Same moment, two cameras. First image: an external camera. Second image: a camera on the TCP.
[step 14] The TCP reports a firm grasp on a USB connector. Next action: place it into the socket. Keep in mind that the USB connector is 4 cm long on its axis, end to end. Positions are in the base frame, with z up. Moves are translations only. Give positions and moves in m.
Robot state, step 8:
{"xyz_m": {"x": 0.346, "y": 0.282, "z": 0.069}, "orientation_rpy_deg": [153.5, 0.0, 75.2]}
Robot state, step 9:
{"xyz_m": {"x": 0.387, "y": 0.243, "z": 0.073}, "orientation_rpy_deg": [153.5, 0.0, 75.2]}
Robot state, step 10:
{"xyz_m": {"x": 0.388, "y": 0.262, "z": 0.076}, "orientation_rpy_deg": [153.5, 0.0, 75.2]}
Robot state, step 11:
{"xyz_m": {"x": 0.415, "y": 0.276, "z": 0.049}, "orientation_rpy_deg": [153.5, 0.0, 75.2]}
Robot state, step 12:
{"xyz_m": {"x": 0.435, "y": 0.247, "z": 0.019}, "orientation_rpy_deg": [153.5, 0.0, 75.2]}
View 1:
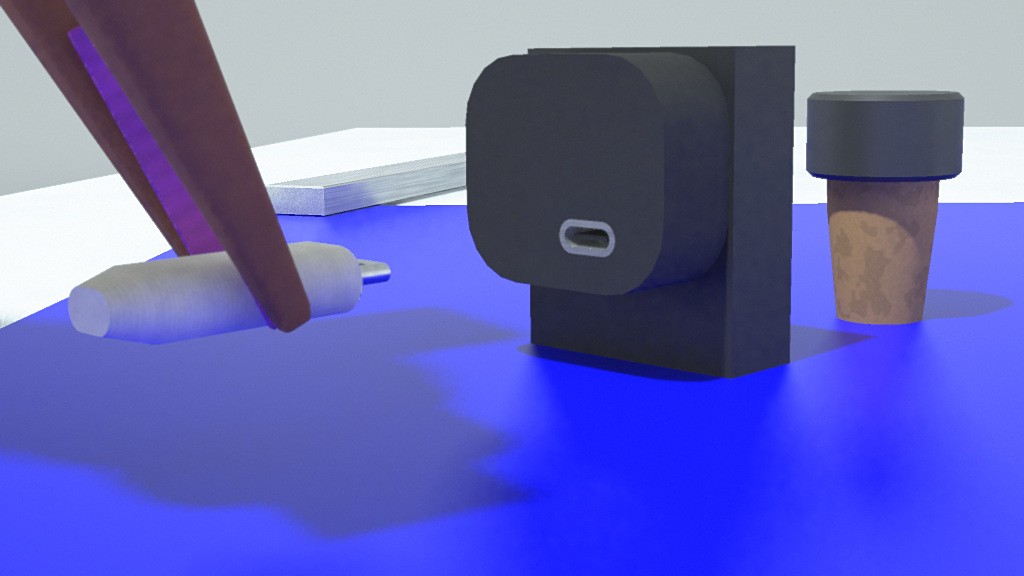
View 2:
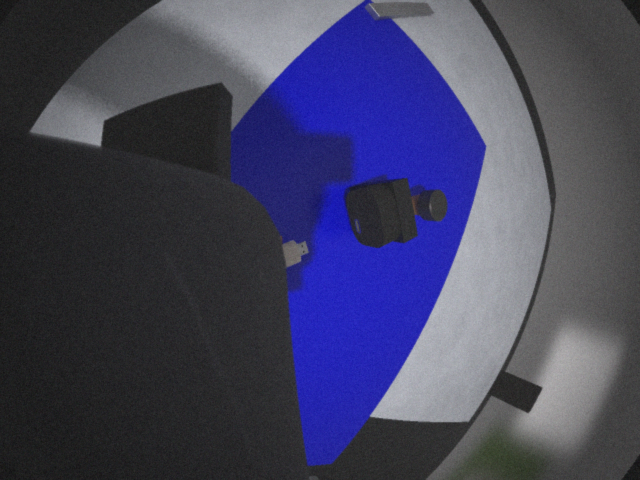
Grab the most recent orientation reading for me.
[153.5, 0.0, 75.2]
